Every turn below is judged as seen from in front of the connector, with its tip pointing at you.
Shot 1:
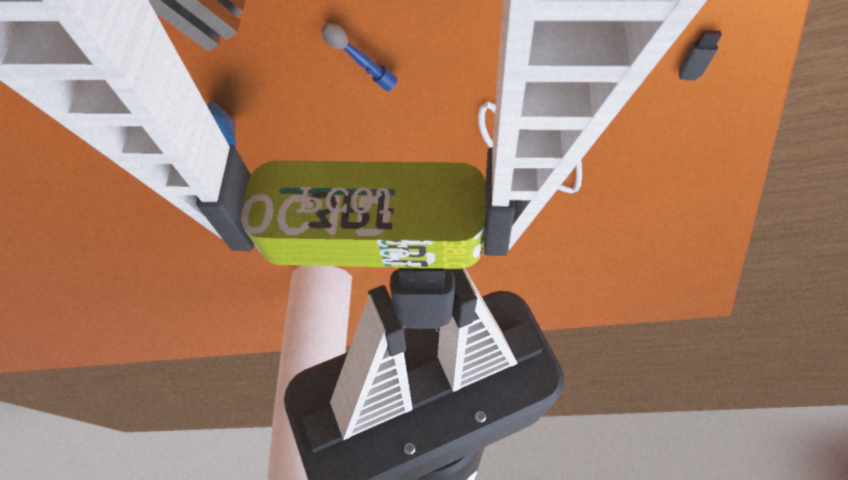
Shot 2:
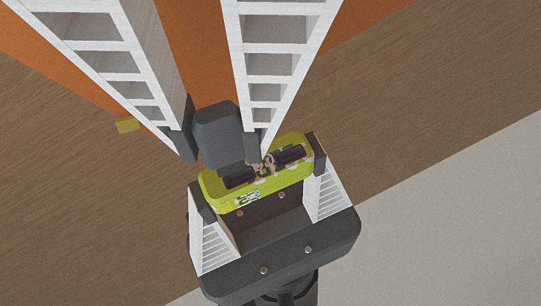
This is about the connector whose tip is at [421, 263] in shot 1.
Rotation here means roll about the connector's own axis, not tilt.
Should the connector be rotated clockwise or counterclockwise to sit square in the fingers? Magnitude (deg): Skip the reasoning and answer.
24° counterclockwise
